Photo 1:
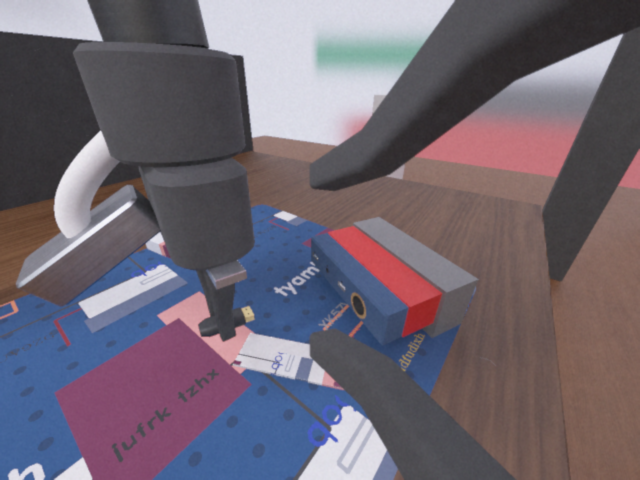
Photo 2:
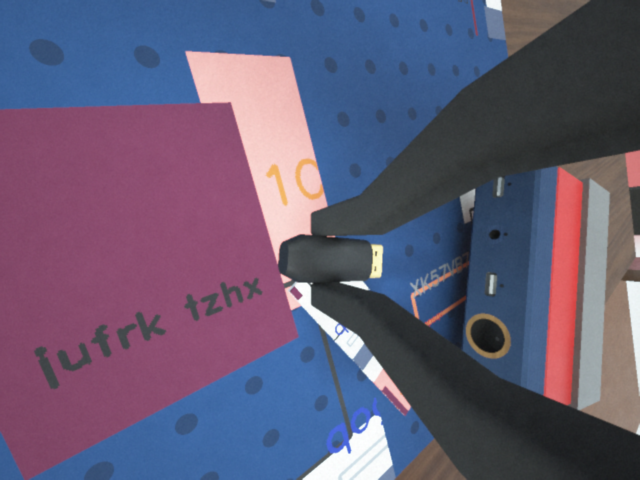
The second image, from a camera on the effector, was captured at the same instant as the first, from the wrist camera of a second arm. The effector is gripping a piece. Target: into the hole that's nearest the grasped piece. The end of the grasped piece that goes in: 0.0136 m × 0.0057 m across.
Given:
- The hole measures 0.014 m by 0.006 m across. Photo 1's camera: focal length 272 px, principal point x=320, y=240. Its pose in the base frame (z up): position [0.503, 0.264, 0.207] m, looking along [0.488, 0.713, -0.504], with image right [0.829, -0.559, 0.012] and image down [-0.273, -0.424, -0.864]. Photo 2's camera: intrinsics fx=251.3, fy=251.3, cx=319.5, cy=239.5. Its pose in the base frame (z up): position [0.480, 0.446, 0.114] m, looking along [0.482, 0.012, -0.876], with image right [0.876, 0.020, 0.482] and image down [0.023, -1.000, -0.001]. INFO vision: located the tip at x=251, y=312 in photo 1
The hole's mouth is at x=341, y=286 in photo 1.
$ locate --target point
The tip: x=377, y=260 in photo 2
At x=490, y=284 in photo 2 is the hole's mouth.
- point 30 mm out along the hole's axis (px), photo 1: x=314, y=295
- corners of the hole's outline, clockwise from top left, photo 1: x=338, y=280, x=345, y=288, x=345, y=293, x=337, y=284
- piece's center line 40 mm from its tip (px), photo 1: x=202, y=329
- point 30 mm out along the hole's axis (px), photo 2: x=459, y=280
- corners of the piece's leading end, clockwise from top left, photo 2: x=373, y=244, x=383, y=244, x=381, y=278, x=371, y=276
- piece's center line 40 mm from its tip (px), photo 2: x=290, y=258
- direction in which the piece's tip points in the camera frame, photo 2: [0.84, 0.07, 0.53]
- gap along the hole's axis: 88 mm
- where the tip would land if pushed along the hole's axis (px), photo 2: x=491, y=276
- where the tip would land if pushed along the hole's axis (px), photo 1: x=339, y=283
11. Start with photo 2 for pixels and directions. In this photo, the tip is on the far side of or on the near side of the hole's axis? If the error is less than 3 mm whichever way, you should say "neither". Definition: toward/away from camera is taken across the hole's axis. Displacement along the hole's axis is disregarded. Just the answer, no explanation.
neither
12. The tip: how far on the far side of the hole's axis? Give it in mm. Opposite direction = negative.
0
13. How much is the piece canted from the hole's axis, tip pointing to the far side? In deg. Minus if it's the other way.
4
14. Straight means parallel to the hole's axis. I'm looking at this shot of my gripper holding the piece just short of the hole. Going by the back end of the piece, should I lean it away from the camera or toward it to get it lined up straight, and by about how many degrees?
Away from the camera, 4°
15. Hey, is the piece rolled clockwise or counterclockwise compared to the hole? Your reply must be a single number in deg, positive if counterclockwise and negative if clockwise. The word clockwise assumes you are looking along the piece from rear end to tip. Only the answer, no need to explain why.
0
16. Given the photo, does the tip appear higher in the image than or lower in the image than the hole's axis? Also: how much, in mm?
higher, 4 mm
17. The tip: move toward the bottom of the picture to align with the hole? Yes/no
yes
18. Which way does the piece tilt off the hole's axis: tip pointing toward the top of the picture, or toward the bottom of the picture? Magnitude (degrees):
up, 4°
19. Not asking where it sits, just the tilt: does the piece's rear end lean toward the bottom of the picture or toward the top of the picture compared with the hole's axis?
down
